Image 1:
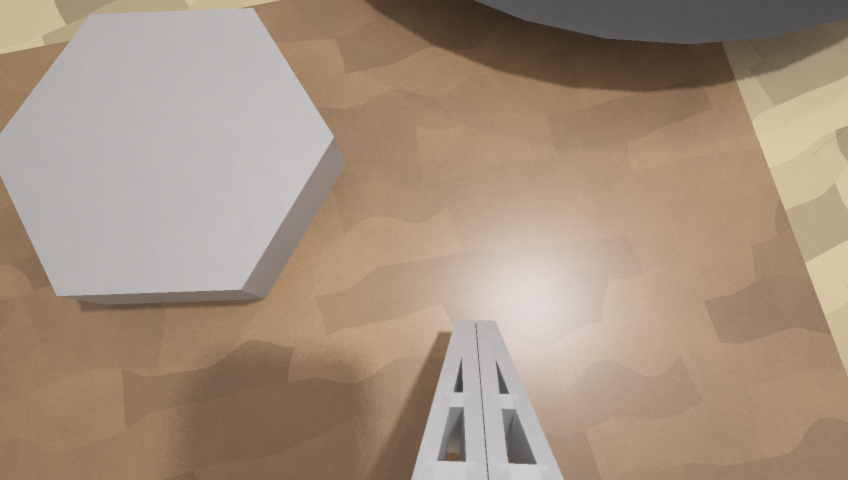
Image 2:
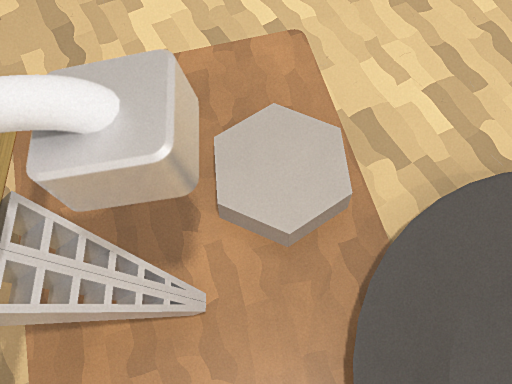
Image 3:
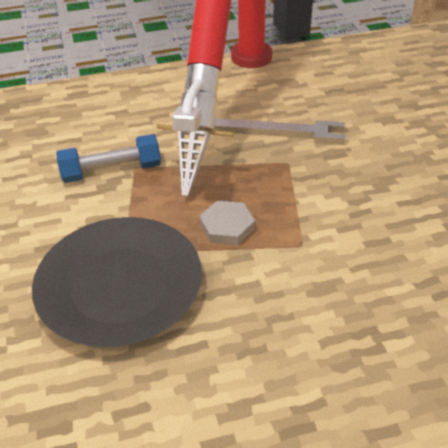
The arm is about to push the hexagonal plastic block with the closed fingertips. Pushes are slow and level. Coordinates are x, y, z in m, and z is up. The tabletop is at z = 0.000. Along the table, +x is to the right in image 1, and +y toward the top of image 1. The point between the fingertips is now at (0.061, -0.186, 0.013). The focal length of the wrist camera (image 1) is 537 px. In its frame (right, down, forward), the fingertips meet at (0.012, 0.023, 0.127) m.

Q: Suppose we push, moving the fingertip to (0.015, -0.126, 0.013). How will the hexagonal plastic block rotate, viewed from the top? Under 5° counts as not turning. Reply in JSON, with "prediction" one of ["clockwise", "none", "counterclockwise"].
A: {"prediction": "counterclockwise"}

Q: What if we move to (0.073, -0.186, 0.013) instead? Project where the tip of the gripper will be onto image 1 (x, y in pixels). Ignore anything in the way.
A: (521, 336)

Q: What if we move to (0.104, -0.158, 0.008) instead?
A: (636, 224)
